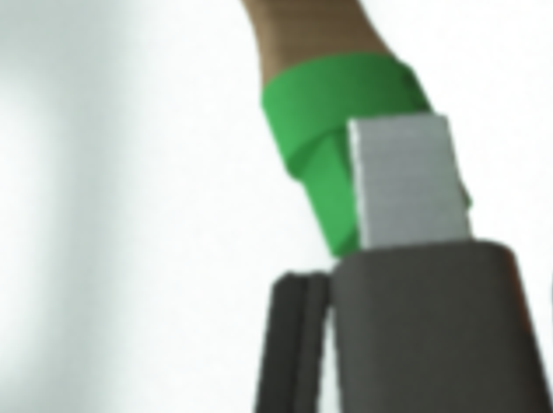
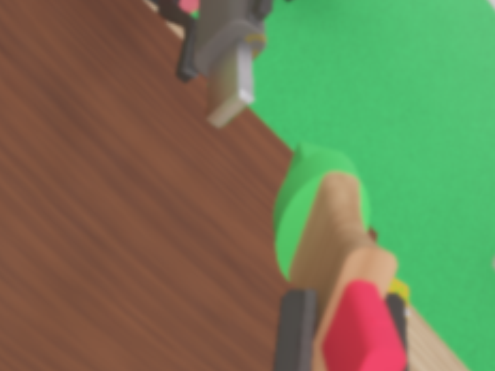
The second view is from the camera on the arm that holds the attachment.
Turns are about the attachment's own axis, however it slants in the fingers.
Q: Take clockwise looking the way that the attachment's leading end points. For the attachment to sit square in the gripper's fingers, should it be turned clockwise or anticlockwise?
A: anticlockwise
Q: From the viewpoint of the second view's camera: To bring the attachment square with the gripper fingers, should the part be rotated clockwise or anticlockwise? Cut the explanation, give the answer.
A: anticlockwise
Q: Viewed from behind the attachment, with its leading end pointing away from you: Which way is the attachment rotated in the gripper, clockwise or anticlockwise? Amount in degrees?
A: 18° clockwise
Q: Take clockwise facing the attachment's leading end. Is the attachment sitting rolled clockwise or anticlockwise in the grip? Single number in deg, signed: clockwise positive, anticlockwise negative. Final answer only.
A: -18
